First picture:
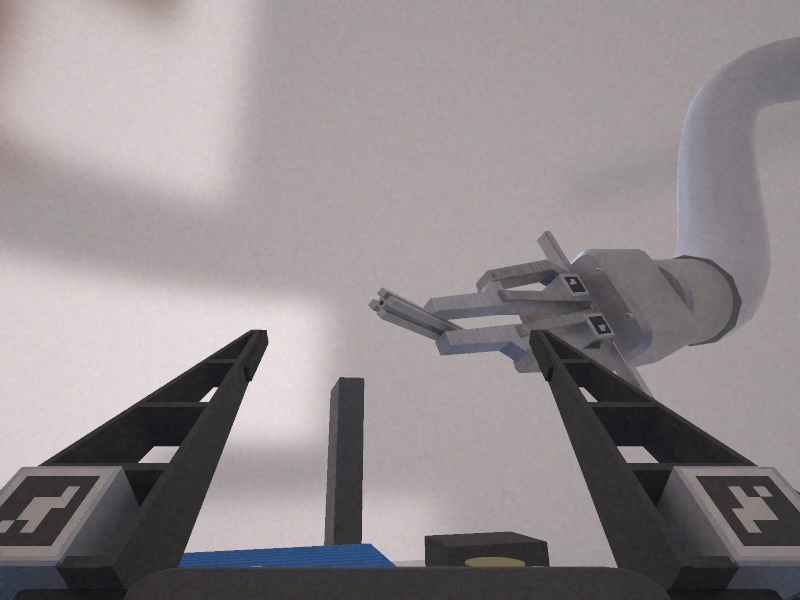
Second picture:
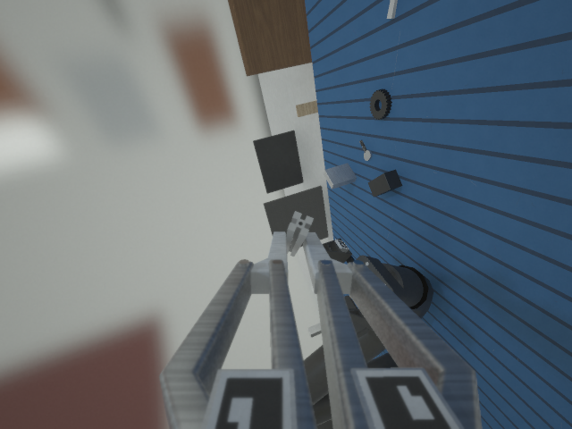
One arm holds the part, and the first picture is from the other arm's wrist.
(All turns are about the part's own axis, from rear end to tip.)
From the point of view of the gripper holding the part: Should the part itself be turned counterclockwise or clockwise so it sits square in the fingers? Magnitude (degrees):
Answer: 22° counterclockwise
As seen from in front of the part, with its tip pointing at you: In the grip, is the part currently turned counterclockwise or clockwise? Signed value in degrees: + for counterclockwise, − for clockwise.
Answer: 22
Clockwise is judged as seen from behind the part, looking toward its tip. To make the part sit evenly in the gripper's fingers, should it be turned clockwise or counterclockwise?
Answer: counterclockwise
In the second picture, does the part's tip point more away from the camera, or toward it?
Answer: away
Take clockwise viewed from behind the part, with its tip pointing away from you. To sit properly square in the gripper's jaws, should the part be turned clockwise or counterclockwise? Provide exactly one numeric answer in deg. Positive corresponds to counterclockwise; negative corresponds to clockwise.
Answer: 22
